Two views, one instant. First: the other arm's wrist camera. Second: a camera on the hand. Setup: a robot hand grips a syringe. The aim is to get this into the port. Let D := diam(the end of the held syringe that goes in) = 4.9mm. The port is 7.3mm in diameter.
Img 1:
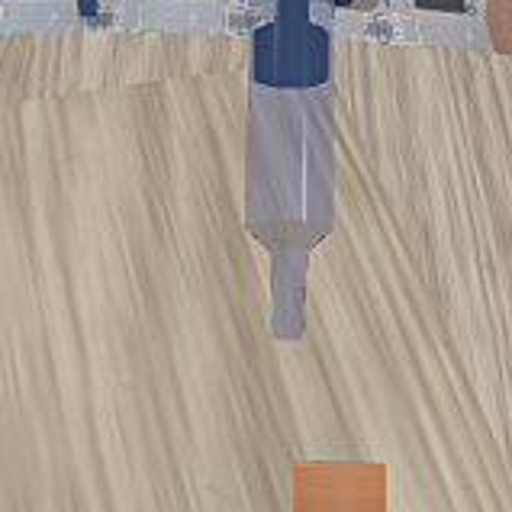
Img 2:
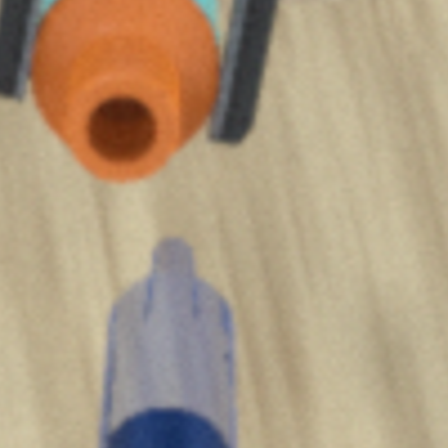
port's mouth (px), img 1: (339, 462)
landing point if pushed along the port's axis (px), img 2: (172, 189)
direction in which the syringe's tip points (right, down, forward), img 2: [0.03, -0.61, 0.80]
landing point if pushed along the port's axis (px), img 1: (288, 461)

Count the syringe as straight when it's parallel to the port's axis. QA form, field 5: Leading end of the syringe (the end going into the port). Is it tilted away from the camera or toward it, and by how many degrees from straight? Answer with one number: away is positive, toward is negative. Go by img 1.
-2°
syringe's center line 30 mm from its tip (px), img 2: (168, 422)

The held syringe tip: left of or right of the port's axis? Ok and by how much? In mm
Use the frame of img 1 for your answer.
left, 6.4 mm

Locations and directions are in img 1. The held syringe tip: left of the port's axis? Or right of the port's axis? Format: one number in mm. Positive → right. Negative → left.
-6.4
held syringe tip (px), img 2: (173, 254)
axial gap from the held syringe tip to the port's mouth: 15.7 mm
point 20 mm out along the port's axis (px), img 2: (117, 211)

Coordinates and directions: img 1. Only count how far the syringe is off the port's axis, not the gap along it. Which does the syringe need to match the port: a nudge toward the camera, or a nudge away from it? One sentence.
It needs a nudge toward the camera.

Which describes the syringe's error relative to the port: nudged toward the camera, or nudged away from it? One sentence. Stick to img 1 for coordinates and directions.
It's nudged away from the camera.
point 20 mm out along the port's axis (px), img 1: (339, 300)
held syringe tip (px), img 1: (288, 338)
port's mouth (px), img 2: (121, 130)

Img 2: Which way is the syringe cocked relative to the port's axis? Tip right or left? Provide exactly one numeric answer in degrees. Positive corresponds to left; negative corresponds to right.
-1
